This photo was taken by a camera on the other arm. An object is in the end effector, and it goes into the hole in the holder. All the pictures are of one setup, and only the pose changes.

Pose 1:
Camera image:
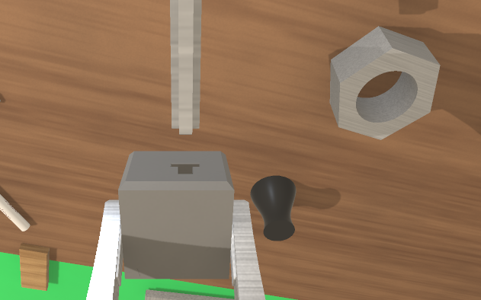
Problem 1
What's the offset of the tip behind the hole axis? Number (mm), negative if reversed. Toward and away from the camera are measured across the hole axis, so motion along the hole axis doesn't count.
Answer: 0.0
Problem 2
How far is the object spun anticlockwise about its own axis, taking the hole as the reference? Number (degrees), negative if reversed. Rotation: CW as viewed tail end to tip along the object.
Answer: 0.0
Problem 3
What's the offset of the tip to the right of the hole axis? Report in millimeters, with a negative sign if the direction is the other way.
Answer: 0.0
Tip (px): (185, 130)

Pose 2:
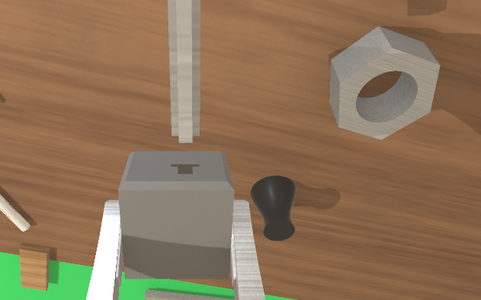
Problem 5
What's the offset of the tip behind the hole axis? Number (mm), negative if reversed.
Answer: -2.7
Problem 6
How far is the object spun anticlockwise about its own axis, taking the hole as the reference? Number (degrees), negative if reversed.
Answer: -0.4
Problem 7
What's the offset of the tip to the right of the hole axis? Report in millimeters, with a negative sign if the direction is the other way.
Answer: 0.0
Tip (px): (185, 138)

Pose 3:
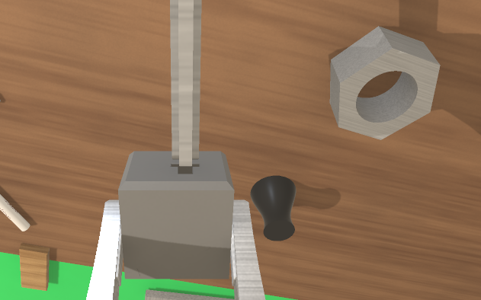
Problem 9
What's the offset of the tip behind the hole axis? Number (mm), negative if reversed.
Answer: -0.1
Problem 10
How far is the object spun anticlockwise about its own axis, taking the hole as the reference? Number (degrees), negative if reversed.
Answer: 0.0
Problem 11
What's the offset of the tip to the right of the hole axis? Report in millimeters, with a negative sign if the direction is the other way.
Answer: 0.0
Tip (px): (185, 161)

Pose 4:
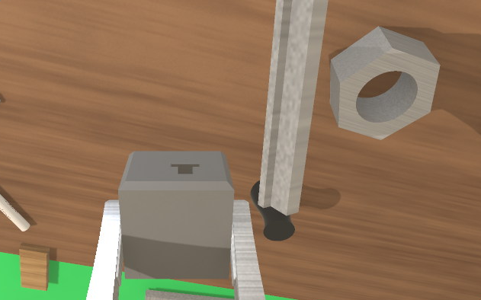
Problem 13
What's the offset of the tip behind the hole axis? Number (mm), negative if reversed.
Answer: -23.9
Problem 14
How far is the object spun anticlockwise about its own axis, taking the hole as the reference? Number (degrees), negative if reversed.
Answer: 29.0
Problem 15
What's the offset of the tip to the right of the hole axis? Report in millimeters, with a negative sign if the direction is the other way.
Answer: 25.0
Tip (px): (281, 208)

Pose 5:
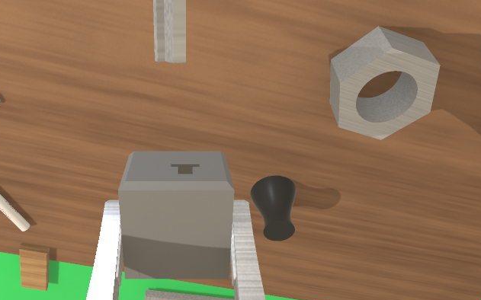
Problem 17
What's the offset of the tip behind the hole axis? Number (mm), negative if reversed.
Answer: 6.0
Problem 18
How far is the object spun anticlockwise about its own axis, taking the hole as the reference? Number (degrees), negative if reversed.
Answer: 25.5
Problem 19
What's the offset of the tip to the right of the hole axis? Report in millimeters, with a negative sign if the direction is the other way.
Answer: -3.2
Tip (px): (173, 62)

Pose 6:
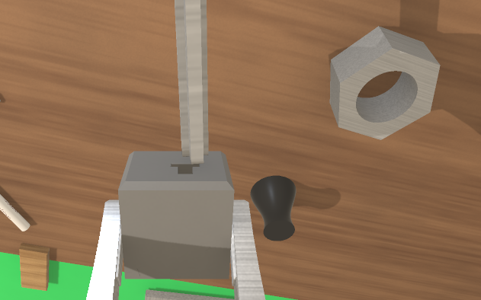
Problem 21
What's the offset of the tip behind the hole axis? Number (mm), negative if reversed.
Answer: 2.7
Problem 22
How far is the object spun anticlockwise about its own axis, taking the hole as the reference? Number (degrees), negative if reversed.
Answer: 4.4
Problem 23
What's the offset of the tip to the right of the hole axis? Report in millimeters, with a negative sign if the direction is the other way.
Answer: 3.0
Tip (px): (196, 158)

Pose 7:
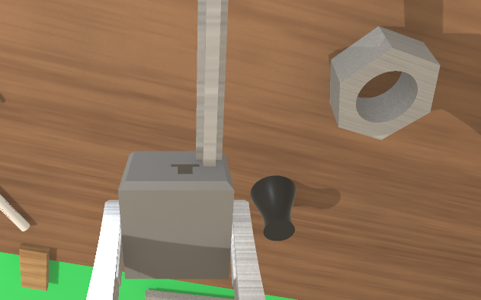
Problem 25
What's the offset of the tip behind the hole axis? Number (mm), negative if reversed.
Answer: 3.8
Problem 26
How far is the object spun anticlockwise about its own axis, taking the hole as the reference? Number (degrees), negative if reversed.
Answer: -1.4
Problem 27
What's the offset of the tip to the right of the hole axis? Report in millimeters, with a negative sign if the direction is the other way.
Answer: 6.8
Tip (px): (208, 162)

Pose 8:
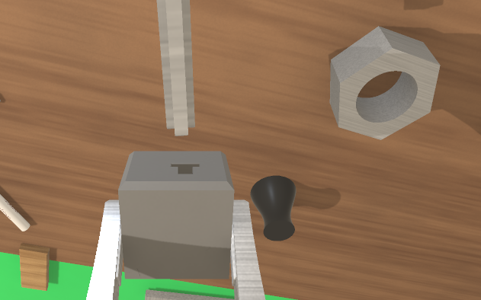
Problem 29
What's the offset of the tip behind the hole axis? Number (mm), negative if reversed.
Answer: -2.5
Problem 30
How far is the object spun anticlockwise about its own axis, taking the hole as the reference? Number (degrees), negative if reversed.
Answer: 1.9
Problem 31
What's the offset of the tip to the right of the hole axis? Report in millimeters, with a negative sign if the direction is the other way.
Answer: -1.2
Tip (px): (181, 130)
